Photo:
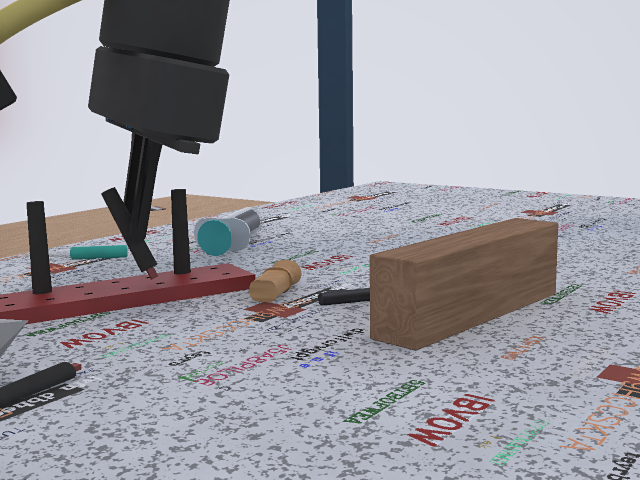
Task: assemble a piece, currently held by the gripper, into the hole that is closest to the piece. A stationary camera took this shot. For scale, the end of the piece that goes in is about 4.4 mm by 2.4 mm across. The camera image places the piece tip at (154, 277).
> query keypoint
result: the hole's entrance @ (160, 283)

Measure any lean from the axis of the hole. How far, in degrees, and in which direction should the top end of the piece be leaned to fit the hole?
24° to the right
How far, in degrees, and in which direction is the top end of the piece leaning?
24° to the left
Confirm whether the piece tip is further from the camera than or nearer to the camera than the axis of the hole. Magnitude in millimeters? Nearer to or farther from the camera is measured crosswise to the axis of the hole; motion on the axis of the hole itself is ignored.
Unclear from this view: somewhere between 3.0 mm nearer and 8.0 mm further. I'd look again from closer, or from another side.
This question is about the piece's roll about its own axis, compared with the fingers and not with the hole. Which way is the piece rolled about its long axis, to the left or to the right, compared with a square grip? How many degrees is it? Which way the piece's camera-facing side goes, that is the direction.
Hard to tell from this view: probably between 13° left and 50° right. I'd look again from closer, or from another side.
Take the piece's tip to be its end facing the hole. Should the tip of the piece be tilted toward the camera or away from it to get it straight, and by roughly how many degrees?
Away from the camera, 15°
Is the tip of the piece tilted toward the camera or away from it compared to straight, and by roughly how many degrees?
Toward the camera, 15°
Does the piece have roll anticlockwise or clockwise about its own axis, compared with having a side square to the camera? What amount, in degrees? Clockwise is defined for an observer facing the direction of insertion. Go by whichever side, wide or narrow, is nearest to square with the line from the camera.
Can't tell exactly from this view: somewhere between 25° clockwise and 37° anticlockwise. I'd look again from closer, or from another side.
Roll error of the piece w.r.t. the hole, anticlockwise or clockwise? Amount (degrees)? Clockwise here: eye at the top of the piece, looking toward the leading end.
Hard to tell from this view: probably between 42° clockwise and 21° anticlockwise. I'd look again from closer, or from another side.
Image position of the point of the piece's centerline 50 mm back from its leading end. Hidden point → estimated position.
(115, 203)
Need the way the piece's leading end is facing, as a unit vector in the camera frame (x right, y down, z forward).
[0.47, 0.88, 0.02]
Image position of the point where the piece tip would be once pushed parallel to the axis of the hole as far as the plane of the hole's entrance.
(155, 283)
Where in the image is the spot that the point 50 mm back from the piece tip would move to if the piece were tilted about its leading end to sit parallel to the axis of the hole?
(150, 194)
